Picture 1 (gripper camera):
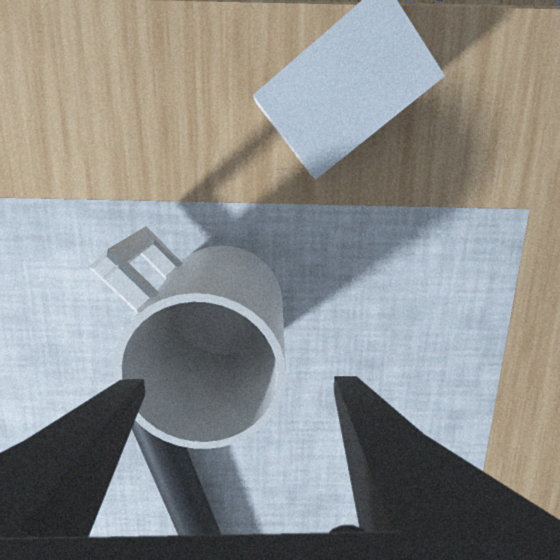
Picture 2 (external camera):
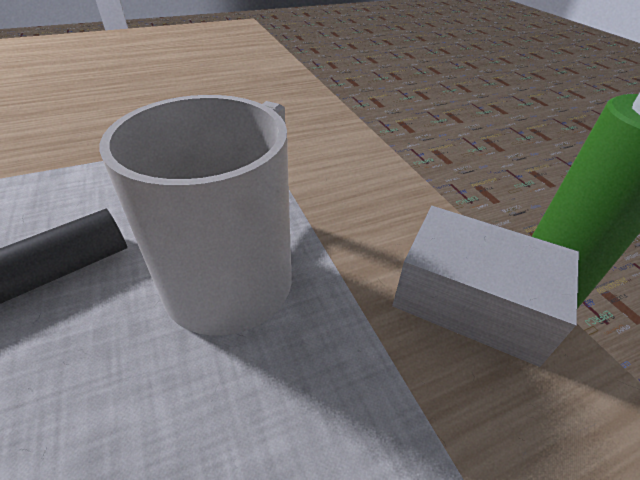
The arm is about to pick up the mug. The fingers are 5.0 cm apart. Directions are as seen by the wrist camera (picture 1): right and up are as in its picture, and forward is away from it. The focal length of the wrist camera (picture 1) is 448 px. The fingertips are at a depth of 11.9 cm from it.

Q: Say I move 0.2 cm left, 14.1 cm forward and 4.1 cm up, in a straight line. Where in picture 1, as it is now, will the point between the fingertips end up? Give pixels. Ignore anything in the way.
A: (258, 256)

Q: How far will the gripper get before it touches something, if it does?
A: About 6.4 cm
